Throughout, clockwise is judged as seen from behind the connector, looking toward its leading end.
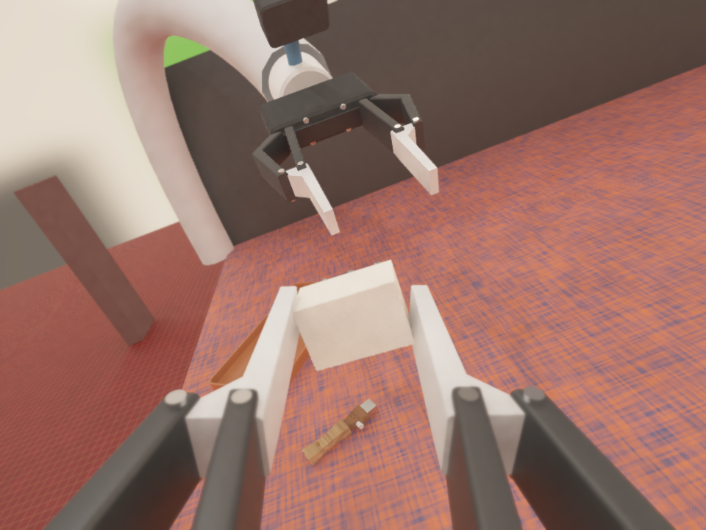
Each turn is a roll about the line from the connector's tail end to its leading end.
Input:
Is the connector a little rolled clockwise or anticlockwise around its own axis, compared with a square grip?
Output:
Anticlockwise

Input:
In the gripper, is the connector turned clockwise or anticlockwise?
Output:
Anticlockwise
